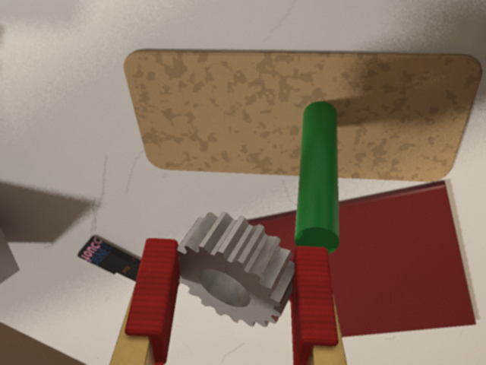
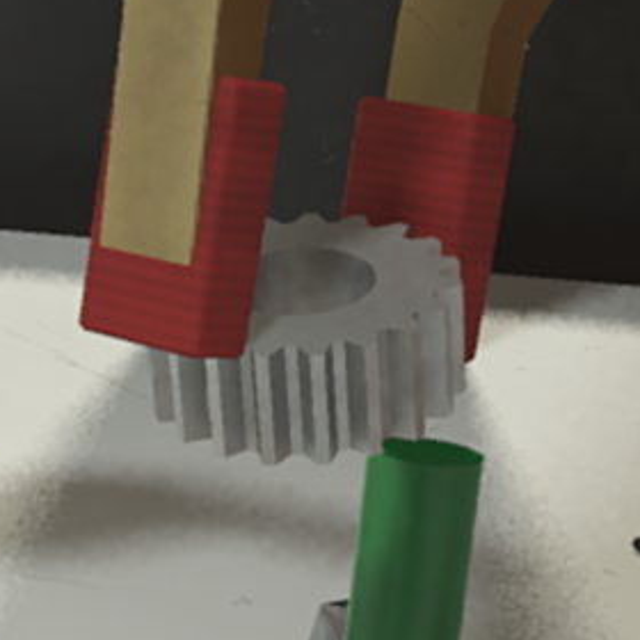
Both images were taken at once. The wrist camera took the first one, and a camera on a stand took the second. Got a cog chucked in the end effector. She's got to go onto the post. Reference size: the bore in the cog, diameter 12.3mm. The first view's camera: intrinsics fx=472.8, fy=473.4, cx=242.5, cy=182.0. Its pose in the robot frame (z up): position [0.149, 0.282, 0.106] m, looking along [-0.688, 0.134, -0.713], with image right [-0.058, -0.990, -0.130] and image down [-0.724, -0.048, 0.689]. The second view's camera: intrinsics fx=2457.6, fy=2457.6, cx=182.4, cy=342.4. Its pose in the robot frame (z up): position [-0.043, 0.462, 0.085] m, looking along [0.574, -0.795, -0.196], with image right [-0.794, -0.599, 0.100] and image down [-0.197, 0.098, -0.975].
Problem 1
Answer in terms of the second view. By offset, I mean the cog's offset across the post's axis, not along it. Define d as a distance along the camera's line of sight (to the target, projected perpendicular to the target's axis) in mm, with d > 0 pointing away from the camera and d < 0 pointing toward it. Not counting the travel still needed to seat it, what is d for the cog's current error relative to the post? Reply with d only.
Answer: -12
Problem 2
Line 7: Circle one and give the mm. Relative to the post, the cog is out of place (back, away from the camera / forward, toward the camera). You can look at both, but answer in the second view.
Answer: Forward, toward the camera, 12 mm
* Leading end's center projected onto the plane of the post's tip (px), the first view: [248, 229]
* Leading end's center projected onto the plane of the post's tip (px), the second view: [297, 468]
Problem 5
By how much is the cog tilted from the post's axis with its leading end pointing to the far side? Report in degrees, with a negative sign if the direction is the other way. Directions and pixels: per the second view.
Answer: 17
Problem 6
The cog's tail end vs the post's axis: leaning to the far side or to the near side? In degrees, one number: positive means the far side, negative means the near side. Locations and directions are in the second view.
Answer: -17
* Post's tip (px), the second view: [425, 451]
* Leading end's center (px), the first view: [244, 254]
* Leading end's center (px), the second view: [307, 385]
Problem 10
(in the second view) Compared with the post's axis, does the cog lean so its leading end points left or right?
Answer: Right
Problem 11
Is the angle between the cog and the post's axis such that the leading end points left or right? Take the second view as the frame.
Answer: Right
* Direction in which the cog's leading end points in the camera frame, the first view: [0.44, -0.65, 0.61]
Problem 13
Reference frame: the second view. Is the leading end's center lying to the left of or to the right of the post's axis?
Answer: Left
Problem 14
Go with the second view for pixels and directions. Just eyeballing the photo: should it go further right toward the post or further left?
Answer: It should go further right.
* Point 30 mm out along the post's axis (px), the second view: [467, 111]
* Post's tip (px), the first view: [317, 241]
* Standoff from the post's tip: 0.7 cm
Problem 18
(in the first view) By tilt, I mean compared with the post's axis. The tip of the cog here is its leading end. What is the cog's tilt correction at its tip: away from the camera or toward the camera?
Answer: The tip needs 3° away from the camera.
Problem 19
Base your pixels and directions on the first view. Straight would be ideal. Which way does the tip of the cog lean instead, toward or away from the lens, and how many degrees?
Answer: Toward the lens, 3°
